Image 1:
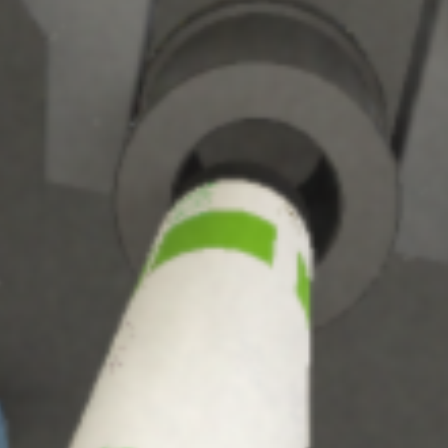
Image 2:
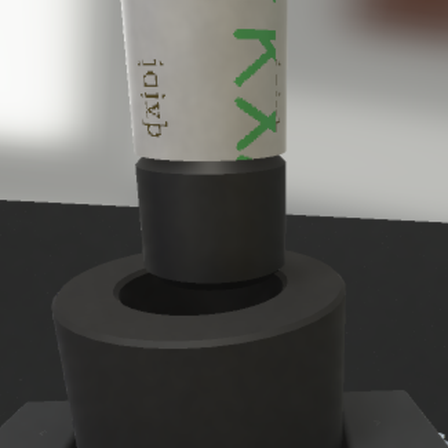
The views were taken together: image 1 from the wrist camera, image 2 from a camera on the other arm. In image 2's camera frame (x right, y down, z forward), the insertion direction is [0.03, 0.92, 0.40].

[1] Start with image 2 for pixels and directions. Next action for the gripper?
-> Shift the held marker 1.4 mm left and 2.4 mm toward the camera. Then slide it straight in.
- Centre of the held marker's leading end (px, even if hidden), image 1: [238, 231]
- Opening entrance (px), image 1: [256, 205]
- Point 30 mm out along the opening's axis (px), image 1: [253, 284]
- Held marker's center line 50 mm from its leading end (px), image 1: [204, 395]
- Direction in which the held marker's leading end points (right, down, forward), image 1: [0.03, -0.32, 0.95]
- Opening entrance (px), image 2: [201, 283]
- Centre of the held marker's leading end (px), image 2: [215, 270]
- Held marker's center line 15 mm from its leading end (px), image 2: [208, 100]
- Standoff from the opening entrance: 0.3 mm
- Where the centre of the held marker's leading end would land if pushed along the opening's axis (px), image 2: [215, 273]
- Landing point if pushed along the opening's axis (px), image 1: [238, 230]
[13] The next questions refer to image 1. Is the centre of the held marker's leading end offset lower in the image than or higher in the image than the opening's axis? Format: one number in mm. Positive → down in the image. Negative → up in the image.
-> +2.3
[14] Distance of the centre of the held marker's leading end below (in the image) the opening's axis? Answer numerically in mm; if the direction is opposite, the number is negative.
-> +2.3
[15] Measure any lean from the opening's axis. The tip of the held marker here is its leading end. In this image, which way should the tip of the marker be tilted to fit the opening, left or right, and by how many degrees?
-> Left, 2 degrees
